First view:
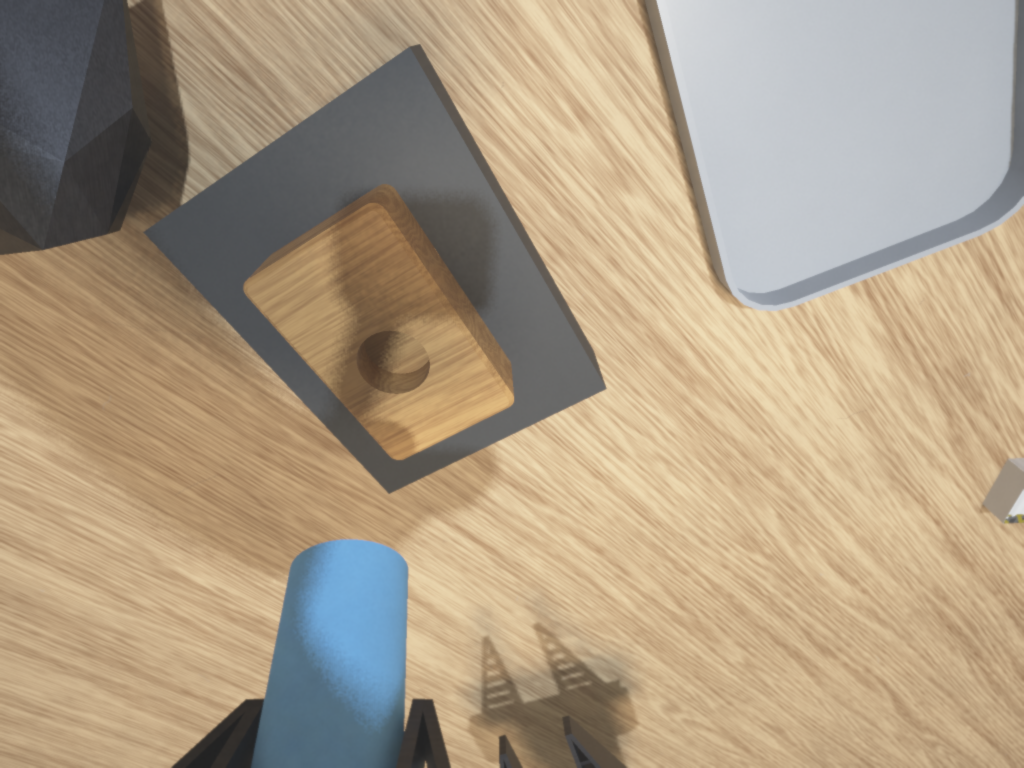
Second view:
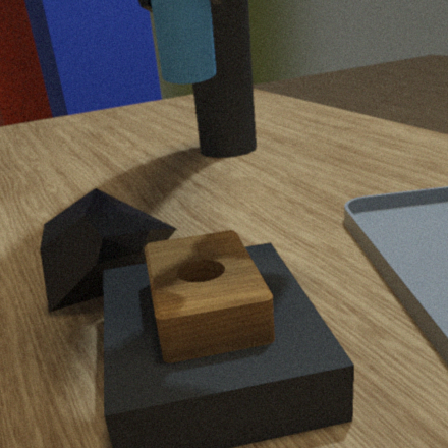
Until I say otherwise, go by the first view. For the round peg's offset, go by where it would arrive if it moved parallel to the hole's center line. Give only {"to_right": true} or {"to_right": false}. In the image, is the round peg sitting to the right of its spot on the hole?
{"to_right": true}

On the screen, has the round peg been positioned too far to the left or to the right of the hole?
It has been positioned too far to the right.

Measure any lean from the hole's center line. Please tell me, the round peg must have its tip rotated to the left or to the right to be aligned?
To the right.

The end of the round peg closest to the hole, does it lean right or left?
It leans left.

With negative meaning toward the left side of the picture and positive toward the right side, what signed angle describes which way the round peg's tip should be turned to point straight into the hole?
+7°

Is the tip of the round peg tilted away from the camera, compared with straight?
No

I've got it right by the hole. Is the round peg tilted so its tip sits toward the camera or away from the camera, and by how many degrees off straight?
Tip toward the camera, 8°

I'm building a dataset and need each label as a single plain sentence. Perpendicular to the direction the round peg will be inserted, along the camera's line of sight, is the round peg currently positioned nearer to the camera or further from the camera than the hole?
It is positioned nearer to the camera.

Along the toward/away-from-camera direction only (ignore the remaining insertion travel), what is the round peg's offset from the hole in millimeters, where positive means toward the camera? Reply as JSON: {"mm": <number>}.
{"mm": 5.4}

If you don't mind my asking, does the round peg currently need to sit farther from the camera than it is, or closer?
farther
